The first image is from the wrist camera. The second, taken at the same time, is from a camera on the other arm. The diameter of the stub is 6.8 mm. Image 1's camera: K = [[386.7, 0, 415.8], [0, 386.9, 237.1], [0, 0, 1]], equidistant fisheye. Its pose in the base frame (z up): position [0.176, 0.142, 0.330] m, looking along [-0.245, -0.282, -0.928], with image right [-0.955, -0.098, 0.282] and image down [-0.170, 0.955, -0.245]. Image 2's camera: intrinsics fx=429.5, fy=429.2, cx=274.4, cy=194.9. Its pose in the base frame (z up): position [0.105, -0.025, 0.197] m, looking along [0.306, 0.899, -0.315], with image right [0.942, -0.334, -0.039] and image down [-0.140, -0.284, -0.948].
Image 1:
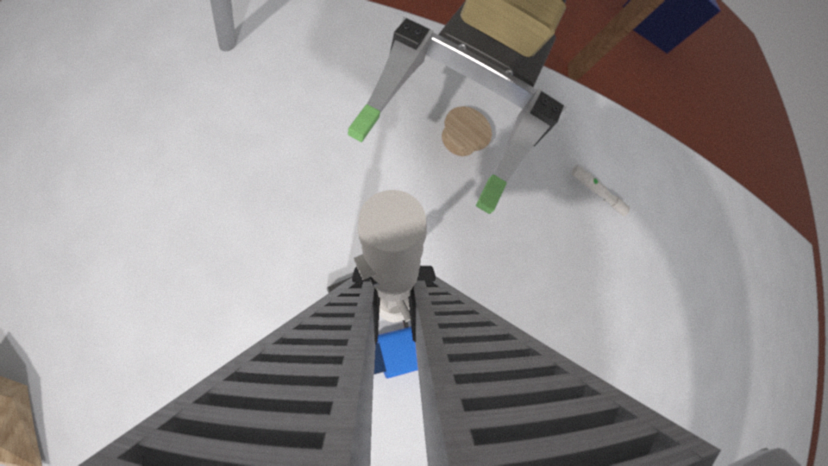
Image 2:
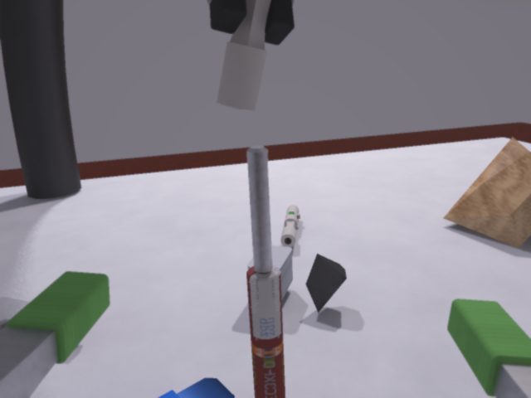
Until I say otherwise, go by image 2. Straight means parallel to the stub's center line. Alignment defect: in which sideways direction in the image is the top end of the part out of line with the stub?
Right

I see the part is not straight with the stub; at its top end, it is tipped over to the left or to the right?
It is tipped to the right.

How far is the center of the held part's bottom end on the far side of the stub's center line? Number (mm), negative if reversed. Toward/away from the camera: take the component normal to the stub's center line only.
17.2

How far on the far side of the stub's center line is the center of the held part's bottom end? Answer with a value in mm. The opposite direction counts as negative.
17.2
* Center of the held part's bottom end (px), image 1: (394, 304)
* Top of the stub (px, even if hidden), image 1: (389, 264)
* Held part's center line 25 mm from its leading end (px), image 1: (393, 290)
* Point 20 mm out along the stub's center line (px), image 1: (400, 255)
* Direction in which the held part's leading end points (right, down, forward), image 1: [-0.05, 0.35, 0.93]
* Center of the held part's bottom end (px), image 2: (235, 106)
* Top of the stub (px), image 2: (256, 147)
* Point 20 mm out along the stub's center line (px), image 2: (253, 84)
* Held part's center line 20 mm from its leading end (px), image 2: (246, 48)
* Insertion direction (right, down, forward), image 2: [0.04, 0.95, 0.31]
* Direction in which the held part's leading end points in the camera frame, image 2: [-0.22, 0.93, 0.30]
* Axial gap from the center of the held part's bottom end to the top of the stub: 11.6 mm
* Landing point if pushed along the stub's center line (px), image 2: (238, 138)
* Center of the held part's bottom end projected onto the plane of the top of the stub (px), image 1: (387, 306)
